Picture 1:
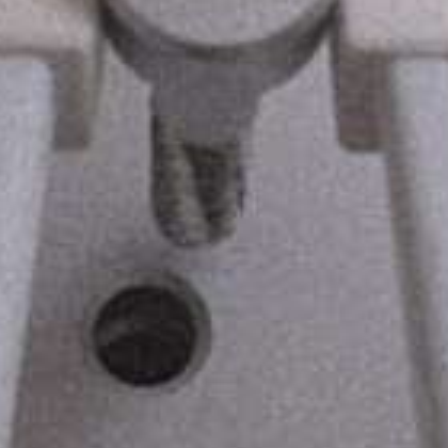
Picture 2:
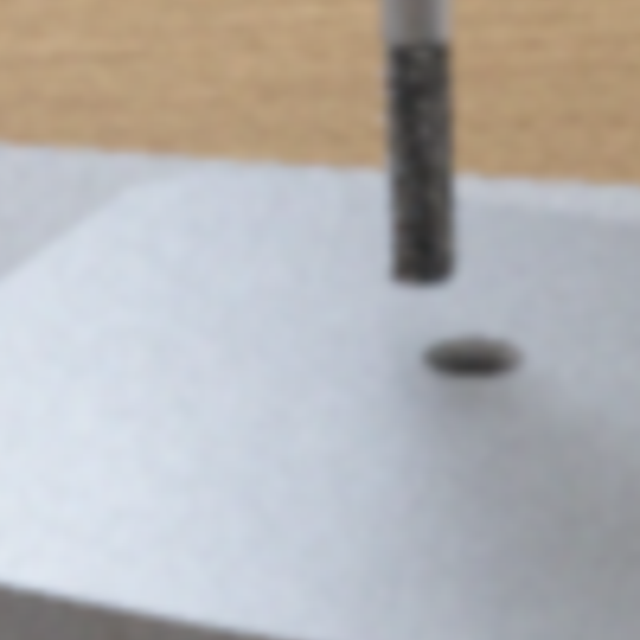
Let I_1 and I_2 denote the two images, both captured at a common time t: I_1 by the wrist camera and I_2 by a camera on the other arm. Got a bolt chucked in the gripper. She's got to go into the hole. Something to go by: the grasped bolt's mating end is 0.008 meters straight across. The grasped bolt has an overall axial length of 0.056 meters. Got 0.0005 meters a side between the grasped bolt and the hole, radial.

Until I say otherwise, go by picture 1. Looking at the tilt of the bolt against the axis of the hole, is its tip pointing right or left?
Right
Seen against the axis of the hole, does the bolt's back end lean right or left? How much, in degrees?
2° left
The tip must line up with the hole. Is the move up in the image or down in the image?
Down
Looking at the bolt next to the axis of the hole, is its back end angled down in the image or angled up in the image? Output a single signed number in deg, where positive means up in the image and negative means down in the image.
0
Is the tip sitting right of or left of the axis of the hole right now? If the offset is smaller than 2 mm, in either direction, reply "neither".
Right
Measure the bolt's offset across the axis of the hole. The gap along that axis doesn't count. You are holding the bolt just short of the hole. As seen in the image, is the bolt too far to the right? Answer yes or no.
Yes
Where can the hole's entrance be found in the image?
(145, 332)
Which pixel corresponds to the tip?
(196, 207)
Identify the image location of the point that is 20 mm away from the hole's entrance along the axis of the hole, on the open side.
(155, 272)
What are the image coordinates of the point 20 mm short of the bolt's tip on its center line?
(202, 131)
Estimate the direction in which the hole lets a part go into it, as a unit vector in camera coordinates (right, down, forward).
[-0.10, 0.37, 0.92]
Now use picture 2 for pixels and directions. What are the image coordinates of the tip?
(422, 275)
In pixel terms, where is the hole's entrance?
(473, 357)
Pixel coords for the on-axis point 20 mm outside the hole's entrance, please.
(474, 185)
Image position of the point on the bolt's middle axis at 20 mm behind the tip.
(418, 107)
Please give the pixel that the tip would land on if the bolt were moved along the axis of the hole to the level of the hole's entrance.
(422, 327)
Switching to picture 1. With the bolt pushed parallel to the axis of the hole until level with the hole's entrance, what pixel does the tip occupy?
(192, 227)
